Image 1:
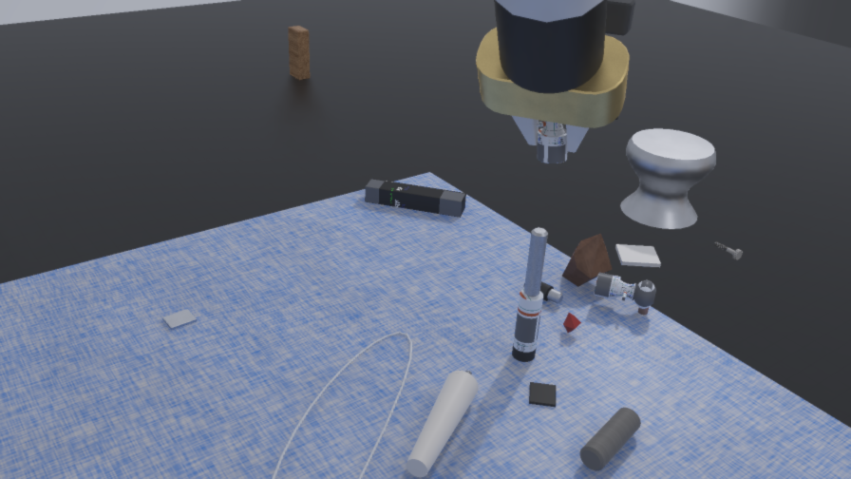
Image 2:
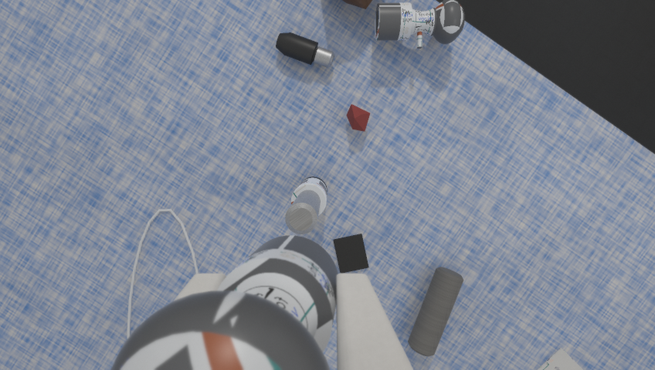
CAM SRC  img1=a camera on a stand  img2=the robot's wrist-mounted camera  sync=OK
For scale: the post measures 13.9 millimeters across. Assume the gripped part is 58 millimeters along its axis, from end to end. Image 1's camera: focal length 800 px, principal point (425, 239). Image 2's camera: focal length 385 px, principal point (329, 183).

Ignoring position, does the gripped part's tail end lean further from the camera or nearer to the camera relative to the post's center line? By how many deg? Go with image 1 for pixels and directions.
1° further

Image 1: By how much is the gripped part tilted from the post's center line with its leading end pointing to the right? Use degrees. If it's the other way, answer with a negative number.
5

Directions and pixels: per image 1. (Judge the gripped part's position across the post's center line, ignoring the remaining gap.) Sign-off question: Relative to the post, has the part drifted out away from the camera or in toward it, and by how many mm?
In toward the camera, 4.6 mm

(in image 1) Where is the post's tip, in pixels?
(539, 230)

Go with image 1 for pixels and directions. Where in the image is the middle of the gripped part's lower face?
(551, 158)

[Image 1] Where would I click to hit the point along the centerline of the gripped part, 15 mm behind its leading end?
(552, 140)

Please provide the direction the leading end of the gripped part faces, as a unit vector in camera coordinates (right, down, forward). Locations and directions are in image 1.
[0.03, 0.89, 0.45]

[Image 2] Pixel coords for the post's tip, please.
(301, 219)

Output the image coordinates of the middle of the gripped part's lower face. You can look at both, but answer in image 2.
(291, 282)

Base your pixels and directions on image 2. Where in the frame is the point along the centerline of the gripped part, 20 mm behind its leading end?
(273, 314)

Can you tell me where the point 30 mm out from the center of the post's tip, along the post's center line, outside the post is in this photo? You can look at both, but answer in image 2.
(294, 234)

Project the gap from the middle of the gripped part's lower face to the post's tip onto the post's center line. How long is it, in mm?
67.7 mm

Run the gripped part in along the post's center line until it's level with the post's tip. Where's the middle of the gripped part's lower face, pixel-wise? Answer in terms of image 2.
(307, 229)

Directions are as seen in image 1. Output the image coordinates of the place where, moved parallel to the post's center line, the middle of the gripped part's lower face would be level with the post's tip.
(541, 233)
